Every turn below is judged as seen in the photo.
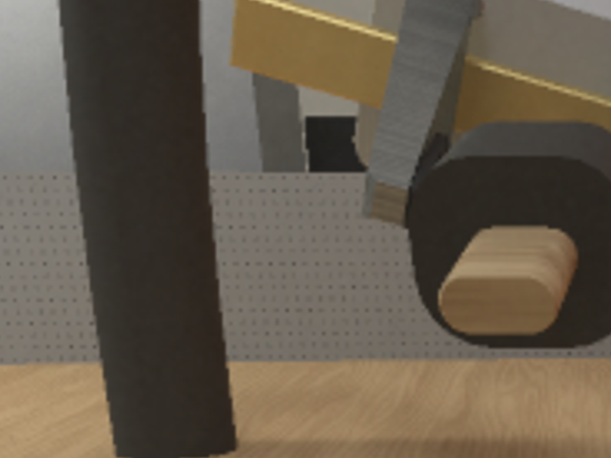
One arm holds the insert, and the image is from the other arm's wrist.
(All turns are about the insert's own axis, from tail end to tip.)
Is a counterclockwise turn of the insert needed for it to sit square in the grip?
no

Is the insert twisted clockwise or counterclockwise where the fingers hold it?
counterclockwise
